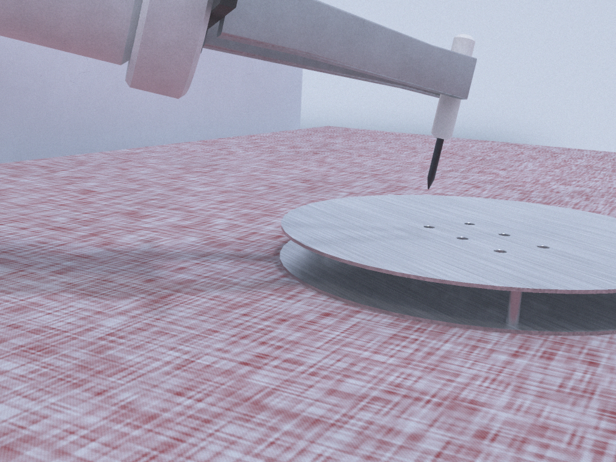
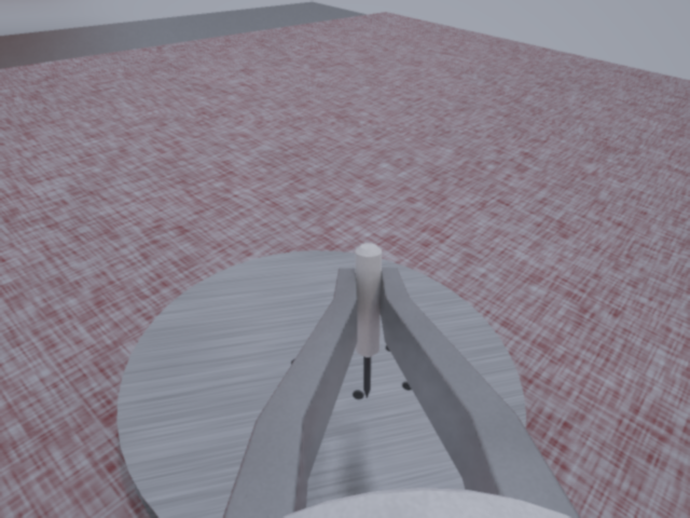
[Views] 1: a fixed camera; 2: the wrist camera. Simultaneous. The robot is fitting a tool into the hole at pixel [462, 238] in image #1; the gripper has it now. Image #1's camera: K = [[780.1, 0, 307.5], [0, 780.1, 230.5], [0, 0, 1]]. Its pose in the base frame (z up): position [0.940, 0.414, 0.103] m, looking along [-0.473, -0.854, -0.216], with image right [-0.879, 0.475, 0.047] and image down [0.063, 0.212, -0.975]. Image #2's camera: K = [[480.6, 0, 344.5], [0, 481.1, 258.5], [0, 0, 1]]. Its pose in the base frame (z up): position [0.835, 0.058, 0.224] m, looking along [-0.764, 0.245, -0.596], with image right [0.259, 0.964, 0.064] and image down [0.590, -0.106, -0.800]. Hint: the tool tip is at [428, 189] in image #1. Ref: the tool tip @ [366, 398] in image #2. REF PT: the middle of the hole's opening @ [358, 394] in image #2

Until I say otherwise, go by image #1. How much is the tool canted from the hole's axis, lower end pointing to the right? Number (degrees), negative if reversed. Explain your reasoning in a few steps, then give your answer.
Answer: Lower end at [428, 189]
50 mm back along its center line: [453, 87]
If it were straight, that would be at [436, 84]
The difference has a component of 16.2 px to the right
At about 2.13 px/mm, that's 16.2 / 2.13 = 7.6 mm
Its top leans asin(7.6 / 50) = 9° that way, so its lower end points to the left
So: -9
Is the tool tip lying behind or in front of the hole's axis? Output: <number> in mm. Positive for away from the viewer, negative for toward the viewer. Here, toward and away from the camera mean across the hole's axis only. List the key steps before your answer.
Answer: Image #1: lower end at [428, 189], hole at [462, 238]
Image #2: lower end at [366, 398], hole at [358, 394]
Let g be the gap along the axis, d the offset away from image #1's camera, and s the offset to the right in image #1
s ≈ -18.6 mm
In image #1 it looks 22.2 mm out along the axis: 0.98 g + 0.21 d + 0.01 s = 22.2
In image #2 it looks 4.0 mm across the axis (right is positive): -0.96 d + 0.29 s = 4.0
Solving: g = 24.9 mm, d = -9.8 mm
So: -9.8
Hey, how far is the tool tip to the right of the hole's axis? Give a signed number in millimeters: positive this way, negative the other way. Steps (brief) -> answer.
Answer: Lower end at [428, 189], hole at [462, 238]
Gap along the axis ≈ 24.9 mm
Pushed straight in, it lands at [424, 239]
Its miss has a component of 38.0 px to the left
Scale that way ≈ 2.05 px/mm
Offset = 38.0 / 2.05 = 18.5 mm
So: -18.5
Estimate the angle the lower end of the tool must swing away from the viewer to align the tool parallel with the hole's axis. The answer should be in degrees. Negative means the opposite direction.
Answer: 9
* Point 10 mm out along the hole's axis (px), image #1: [464, 218]
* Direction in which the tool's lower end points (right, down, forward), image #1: [-0.22, 0.97, 0.09]
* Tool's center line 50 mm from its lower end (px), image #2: [368, 302]
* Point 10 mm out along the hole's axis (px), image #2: [359, 382]
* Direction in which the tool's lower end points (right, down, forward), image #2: [0.01, 0.90, 0.43]
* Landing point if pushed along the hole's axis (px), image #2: [362, 430]
